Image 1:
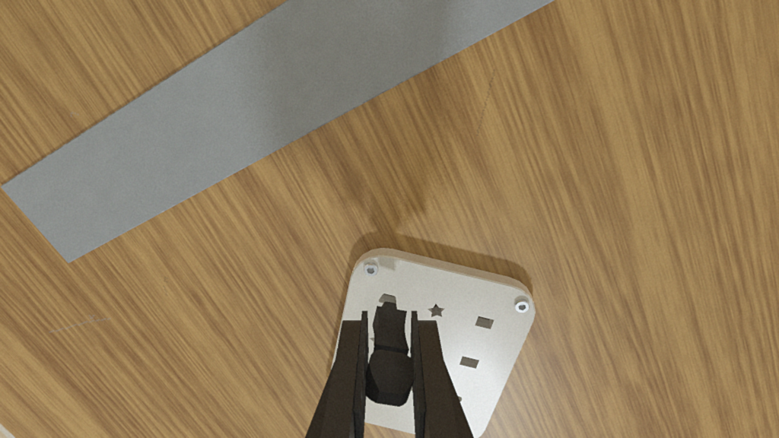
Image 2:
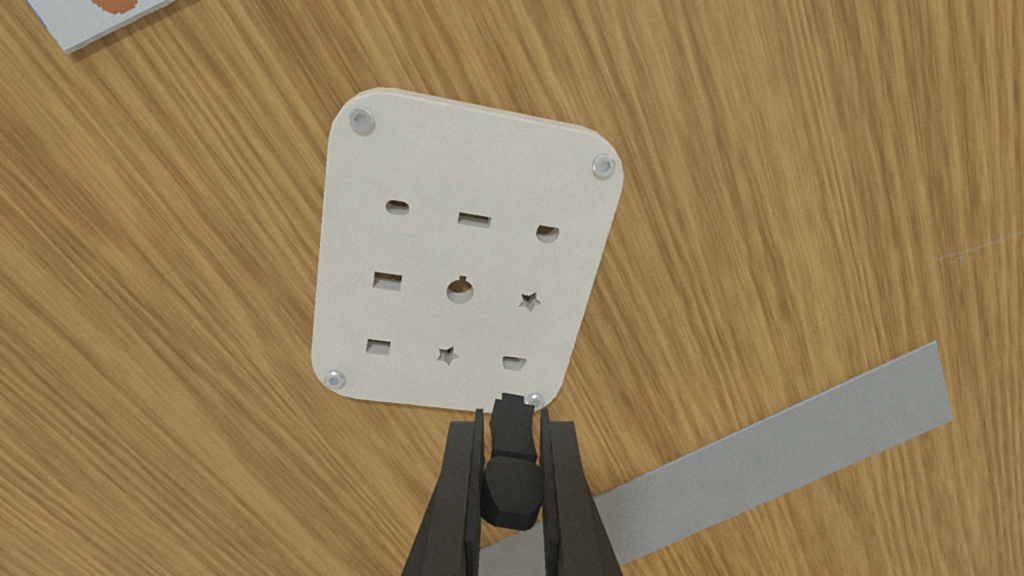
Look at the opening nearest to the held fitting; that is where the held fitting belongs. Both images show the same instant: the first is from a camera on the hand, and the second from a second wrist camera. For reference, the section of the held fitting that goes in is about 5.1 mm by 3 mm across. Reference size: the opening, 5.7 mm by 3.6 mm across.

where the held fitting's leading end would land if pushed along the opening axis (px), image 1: [392, 290]
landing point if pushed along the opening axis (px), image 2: [508, 376]

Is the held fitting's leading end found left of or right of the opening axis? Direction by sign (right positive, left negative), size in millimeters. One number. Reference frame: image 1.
0.7
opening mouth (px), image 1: [388, 299]
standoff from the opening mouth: 8.3 mm
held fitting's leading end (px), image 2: [511, 399]

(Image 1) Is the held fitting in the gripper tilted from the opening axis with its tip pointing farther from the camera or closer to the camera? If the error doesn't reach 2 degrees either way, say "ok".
ok
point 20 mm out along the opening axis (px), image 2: [524, 422]

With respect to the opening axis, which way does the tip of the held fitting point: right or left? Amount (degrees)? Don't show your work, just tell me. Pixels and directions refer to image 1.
6.0 degrees left

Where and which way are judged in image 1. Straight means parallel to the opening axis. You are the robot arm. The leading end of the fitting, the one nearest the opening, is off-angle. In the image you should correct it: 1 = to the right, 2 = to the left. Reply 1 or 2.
1
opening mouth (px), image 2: [513, 363]
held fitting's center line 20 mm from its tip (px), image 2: [511, 463]
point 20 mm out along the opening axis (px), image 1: [380, 342]
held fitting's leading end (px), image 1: [389, 306]

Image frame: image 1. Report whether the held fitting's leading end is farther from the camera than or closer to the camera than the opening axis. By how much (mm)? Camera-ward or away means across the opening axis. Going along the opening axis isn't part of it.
3.6 mm closer

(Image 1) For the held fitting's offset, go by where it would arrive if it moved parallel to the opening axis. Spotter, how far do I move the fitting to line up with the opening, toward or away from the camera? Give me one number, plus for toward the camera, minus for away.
-3.6 mm
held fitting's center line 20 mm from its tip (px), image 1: [389, 355]

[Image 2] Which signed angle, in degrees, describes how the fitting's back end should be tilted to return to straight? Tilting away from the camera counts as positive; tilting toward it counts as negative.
+2.4°
